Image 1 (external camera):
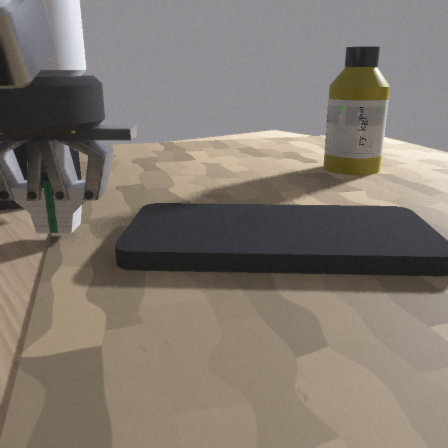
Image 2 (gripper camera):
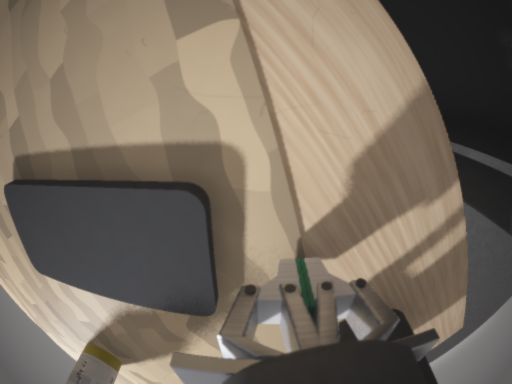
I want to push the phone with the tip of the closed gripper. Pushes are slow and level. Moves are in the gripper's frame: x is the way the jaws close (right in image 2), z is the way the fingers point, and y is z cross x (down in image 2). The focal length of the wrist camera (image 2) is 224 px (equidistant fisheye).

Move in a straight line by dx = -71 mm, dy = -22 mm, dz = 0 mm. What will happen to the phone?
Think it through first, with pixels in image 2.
The push goes from (298, 271) to (148, 231).
In image 2, it goes mostly left.
The center of mass is at (84, 244).
The push's line passes above the center of mass.
Pushing left, above the center of mass, turns it counterclockwise.
Answer: It slides, and turns counterclockwise by about 10° (seen from above).

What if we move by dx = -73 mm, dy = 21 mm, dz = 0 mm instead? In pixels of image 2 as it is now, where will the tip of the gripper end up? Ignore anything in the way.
(166, 293)
